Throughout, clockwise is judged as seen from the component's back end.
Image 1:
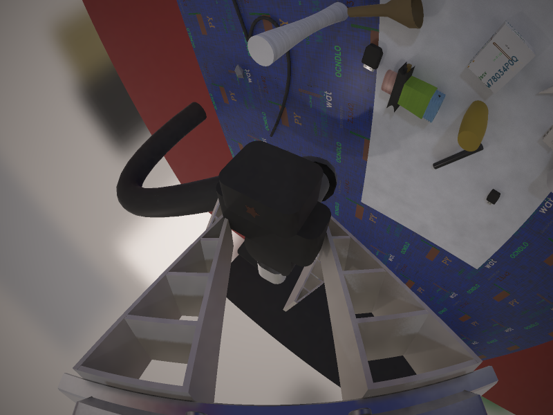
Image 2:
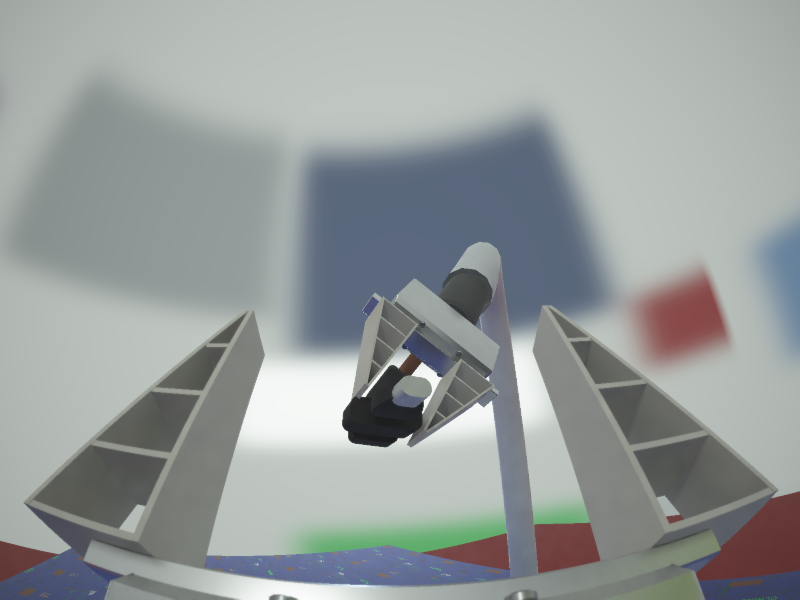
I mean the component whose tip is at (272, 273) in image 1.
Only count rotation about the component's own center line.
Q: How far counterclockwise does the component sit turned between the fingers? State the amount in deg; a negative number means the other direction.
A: -32
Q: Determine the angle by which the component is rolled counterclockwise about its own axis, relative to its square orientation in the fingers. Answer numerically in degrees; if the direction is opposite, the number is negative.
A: -32
